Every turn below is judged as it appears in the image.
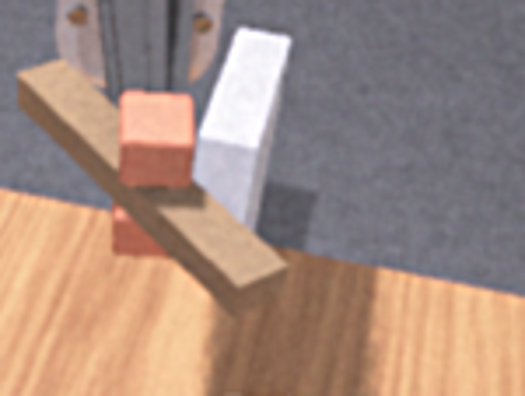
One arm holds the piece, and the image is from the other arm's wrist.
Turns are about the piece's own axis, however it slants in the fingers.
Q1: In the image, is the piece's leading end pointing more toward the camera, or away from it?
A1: toward
